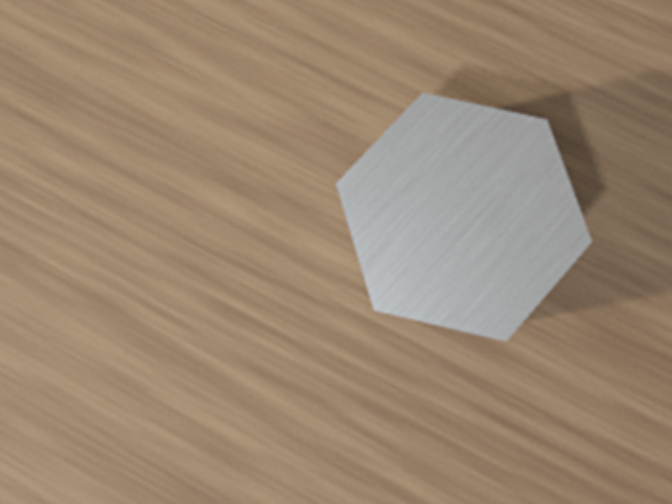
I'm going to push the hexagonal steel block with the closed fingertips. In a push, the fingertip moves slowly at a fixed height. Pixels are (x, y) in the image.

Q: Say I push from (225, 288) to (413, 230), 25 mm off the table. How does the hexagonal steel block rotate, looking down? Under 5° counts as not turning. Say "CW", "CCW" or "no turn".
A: no turn
